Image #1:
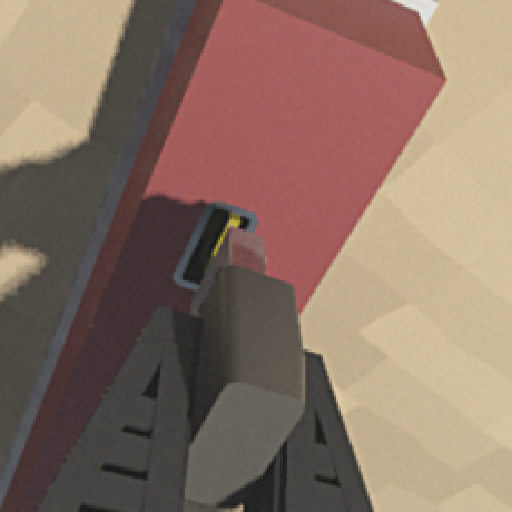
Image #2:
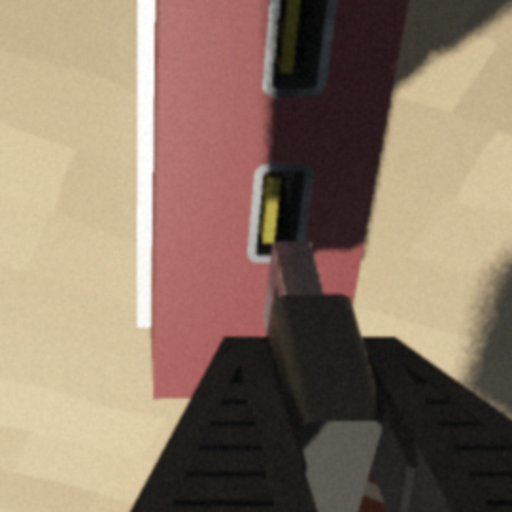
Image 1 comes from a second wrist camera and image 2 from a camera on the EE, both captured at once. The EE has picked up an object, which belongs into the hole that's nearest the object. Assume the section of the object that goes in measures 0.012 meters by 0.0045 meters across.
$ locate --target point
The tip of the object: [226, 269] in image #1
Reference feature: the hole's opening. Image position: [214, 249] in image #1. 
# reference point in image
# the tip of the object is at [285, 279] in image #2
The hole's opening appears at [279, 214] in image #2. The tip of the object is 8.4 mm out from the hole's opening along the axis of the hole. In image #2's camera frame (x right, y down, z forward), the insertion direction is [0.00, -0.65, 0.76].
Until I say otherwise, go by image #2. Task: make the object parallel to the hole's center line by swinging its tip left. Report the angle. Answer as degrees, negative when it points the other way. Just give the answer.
0
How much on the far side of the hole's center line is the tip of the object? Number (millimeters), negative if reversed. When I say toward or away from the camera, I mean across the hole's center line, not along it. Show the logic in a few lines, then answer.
Image #2: tip at [285, 279], hole at [279, 214]
Image #1: tip at [226, 269], hole at [214, 249]
Let g be the gap along the axis, d the offset away from image #2's camera, and s the offset to the right in image #2
s ≈ -1.0 mm
In image #2 it looks 7.7 mm out along the axis: 0.57 g + 0.82 d + 0.01 s = 7.7
In image #1 it looks 2.4 mm out along the axis: 0.61 g - 0.79 d - 0.1 s = 2.4
Solving: g = 8.4 mm, d = 3.6 mm
So: 3.6
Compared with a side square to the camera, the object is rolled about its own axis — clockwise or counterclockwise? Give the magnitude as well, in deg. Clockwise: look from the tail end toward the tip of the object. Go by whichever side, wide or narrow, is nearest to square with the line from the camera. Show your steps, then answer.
Across its tip, its midline runs from [266, 279] to [304, 279]
Square to the camera, that would run from [267, 283] to [304, 275]
So it's rolled about 16° clockwise
So: Clockwise, 16°
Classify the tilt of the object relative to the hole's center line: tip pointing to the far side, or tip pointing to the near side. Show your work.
Tip at [285, 279]
20 mm back along its center line: [313, 403]
If it were straight, that would be at [310, 395]
The difference has a component of 9.1 px to the far side
At about 6.67 px/mm, that's 9.1 / 6.67 = 1.4 mm
Its tail end leans asin(1.4 / 20) = 4° that way, so its tip points to the near side
So: Near side
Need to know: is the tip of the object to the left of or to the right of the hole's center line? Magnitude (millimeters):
Left, 1.0 mm
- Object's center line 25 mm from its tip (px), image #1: [232, 415]
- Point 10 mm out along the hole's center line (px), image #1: [215, 300]
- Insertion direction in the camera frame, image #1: [-0.03, -0.70, 0.71]
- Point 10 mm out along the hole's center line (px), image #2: [290, 262]
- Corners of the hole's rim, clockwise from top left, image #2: [263, 171], [305, 170], [294, 255], [255, 256]
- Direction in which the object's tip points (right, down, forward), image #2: [-0.02, -0.70, 0.71]
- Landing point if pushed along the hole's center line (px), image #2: [277, 239]
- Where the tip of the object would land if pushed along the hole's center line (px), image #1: [225, 228]
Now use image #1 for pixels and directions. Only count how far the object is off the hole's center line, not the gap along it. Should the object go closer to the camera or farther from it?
Farther
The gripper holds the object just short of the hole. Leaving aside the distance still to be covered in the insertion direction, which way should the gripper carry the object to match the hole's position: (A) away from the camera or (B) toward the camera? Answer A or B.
A
